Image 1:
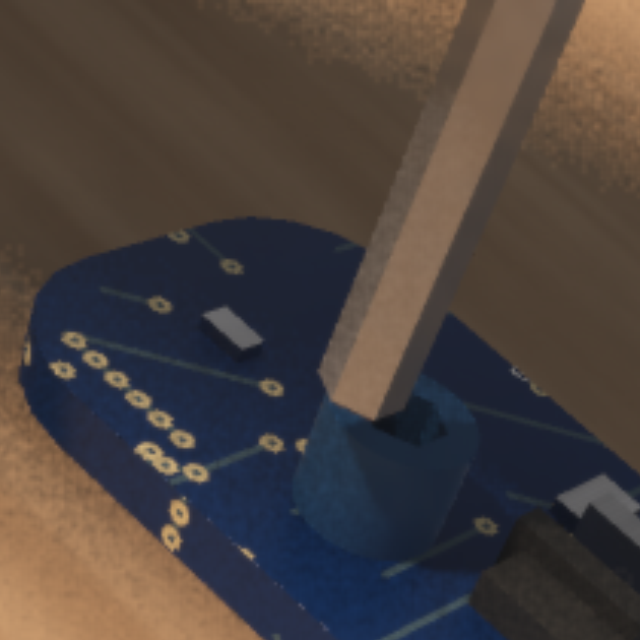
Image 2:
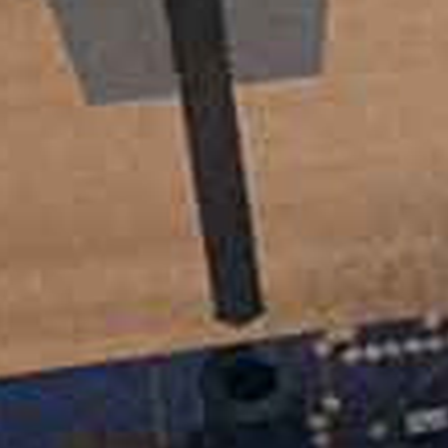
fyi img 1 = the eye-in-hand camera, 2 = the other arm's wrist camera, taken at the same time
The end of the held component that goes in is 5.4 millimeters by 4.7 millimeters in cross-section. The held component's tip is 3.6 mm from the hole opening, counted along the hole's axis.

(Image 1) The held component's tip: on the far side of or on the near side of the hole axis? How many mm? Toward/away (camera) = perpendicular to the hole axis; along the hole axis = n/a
5.3 mm to the near side

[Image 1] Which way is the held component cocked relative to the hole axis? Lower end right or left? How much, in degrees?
1 deg left

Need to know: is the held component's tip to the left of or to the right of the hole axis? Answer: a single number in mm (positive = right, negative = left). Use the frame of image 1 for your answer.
-2.9

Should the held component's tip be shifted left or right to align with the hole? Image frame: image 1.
right

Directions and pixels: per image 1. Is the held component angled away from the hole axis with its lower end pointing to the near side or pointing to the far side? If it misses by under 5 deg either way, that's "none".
none

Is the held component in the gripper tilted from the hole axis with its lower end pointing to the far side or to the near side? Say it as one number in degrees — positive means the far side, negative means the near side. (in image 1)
-2

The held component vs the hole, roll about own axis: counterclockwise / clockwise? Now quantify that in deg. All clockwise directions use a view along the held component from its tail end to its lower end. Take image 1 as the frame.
0 deg
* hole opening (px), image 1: (404, 415)
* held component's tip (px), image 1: (359, 394)
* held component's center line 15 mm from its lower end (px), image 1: (455, 167)
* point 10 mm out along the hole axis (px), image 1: (461, 279)
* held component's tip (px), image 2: (239, 307)
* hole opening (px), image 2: (250, 380)
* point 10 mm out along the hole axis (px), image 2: (240, 315)
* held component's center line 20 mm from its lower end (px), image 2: (219, 177)
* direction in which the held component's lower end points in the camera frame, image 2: [-0.02, 0.59, 0.80]
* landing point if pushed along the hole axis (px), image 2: (242, 331)
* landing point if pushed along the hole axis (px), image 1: (340, 442)
